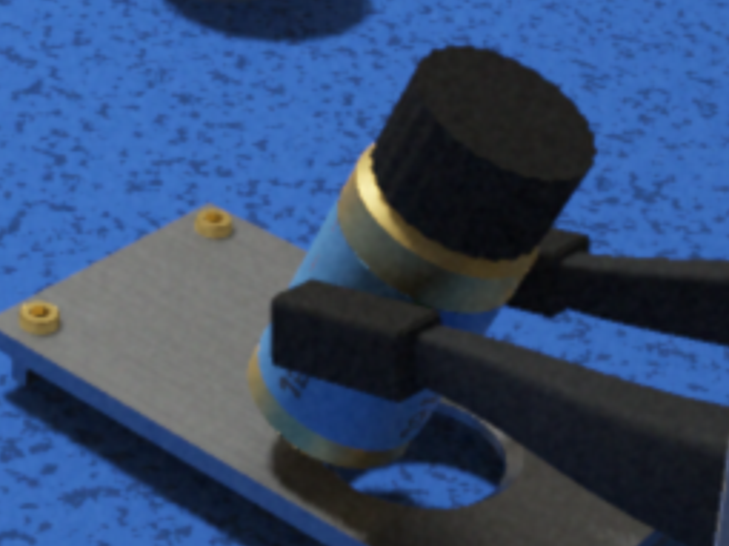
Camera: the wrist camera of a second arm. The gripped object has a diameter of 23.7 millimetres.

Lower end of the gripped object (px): (325, 409)
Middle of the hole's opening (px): (416, 440)
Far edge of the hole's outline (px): (424, 387)
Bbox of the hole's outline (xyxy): [324, 385, 509, 498]
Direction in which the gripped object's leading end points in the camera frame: [-0.34, 0.57, 0.75]
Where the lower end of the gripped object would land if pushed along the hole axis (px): (320, 437)
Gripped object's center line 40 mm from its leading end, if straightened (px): (369, 129)
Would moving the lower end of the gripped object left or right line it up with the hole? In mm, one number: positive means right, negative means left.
12.6
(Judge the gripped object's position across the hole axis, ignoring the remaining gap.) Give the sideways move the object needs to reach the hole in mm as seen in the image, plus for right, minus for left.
+12.6 mm
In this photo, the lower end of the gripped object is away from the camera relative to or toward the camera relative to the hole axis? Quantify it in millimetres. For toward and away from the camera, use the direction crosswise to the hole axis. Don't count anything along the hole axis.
Toward, 2.9 mm
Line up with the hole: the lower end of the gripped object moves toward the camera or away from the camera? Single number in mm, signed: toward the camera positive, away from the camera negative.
-2.9
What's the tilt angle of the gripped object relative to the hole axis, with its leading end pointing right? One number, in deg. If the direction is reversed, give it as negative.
-17.6
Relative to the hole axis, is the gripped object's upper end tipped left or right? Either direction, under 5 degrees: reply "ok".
Right
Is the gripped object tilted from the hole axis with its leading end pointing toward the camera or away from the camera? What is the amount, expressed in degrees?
Away, 5.4 degrees
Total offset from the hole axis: 13.0 mm
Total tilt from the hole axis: 18.4 degrees
